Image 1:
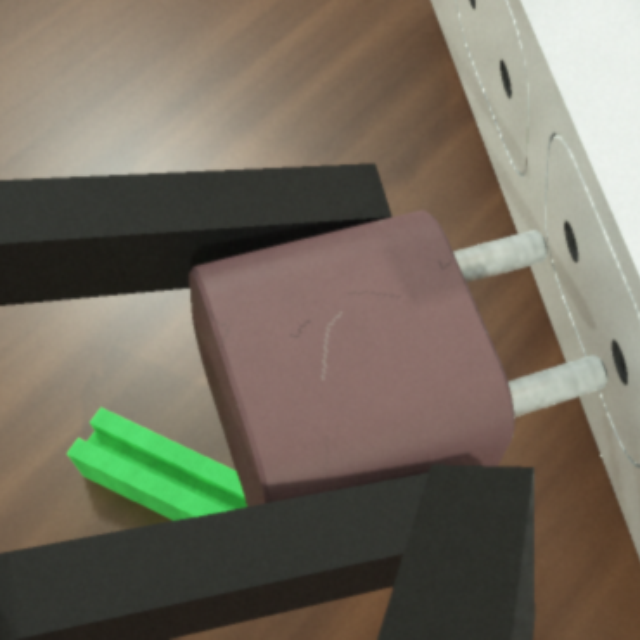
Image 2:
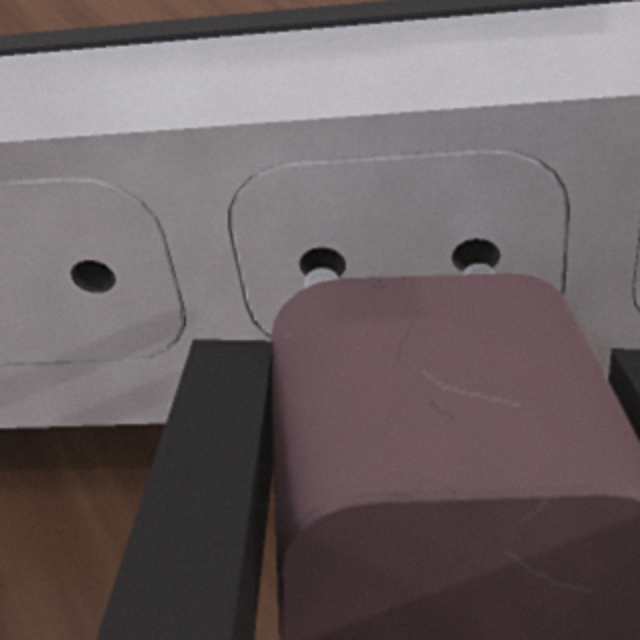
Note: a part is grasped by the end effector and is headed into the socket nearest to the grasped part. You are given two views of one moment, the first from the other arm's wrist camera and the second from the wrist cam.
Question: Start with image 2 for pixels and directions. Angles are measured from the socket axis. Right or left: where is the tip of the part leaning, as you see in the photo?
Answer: left
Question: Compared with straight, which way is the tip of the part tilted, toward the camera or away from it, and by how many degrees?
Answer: Away from the camera, 9.0°
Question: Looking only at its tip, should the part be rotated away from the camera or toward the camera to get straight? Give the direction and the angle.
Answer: Toward the camera, 9.0°
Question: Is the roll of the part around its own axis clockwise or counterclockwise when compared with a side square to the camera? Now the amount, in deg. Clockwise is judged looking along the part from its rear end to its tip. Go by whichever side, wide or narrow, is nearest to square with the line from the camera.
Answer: 13.6° clockwise
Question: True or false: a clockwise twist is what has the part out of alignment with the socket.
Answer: True
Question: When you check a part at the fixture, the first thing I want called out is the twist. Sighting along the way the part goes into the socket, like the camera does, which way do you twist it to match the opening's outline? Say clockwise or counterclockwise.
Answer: counterclockwise
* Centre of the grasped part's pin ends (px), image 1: x=570, y=306
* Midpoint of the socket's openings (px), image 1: x=594, y=300
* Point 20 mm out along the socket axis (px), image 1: x=445, y=339
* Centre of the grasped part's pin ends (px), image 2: x=399, y=278
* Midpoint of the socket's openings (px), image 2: x=398, y=260
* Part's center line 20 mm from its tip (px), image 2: x=426, y=388
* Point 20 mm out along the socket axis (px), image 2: x=404, y=387
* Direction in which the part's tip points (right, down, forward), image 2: [-0.02, -0.45, 0.89]
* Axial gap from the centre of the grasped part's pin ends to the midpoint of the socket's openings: 3.3 mm
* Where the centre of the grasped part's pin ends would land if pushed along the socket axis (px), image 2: x=398, y=260
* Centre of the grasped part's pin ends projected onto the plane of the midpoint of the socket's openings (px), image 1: x=594, y=300
